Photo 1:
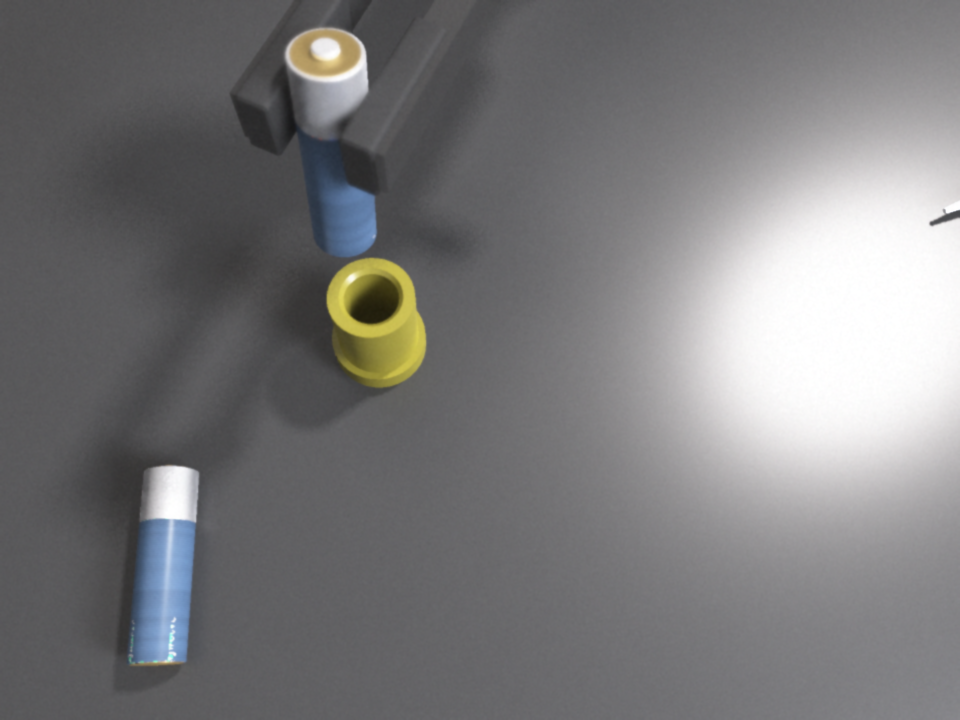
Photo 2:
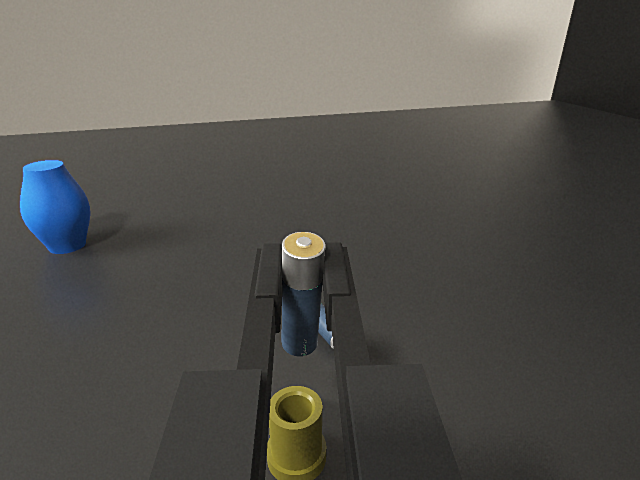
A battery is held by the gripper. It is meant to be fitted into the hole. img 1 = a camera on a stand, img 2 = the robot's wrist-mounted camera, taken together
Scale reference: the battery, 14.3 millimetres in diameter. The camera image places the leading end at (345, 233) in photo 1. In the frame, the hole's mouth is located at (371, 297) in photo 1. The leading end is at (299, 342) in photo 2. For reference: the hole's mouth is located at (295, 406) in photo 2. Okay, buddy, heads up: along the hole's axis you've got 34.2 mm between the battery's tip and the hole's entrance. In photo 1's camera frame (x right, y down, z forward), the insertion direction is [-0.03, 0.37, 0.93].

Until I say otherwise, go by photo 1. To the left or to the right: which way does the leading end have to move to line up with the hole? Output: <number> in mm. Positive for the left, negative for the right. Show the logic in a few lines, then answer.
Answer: Leading end at (345, 233), hole at (371, 297)
Gap along the axis ≈ 34.2 mm
Pushed straight in, it lands at (359, 298)
Its miss has a component of 11.2 px to the left
Scale that way ≈ 3.78 px/mm
Offset = 11.2 / 3.78 = 3.0 mm
=> -3.0

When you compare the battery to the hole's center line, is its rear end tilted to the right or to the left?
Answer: Right

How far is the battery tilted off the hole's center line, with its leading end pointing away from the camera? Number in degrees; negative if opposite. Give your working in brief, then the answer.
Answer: If it were straight, the battery would be seen about 31° from end-on
It's seen about 40° from end-on
Its rear end leans 40 - 31 = 9° further from the camera, so its leading end points nearer to the camera
=> -9
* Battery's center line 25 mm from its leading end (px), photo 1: (336, 154)
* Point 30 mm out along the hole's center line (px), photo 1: (359, 241)
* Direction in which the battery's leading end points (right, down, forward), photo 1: [-0.06, 0.53, 0.85]
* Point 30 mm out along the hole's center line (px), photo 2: (293, 353)
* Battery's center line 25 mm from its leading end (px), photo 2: (301, 297)
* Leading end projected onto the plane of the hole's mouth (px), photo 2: (301, 403)

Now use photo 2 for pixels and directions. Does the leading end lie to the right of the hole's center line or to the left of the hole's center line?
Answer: Right

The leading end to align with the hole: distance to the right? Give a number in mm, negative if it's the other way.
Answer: -2.6

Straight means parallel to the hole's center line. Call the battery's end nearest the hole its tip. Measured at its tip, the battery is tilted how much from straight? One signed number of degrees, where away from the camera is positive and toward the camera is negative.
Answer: +10°

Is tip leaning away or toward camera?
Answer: away
